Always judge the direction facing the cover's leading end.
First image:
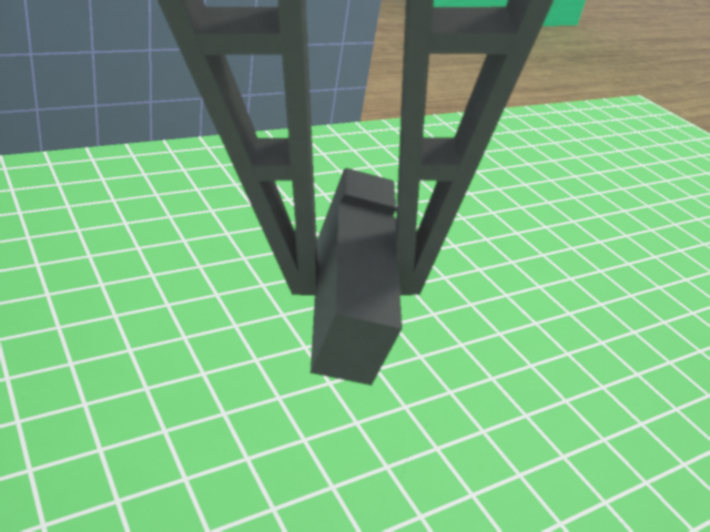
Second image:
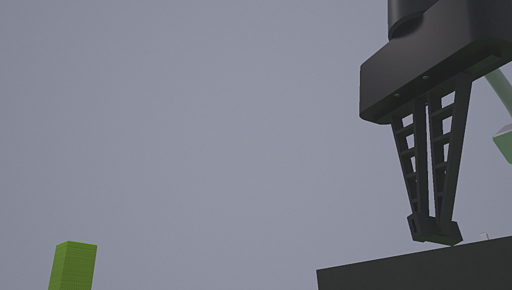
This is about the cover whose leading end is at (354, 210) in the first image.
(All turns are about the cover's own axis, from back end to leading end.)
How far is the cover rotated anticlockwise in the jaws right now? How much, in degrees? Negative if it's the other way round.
+18

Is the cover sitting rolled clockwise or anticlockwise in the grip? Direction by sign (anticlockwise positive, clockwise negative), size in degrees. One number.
+18

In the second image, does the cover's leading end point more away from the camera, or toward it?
Toward
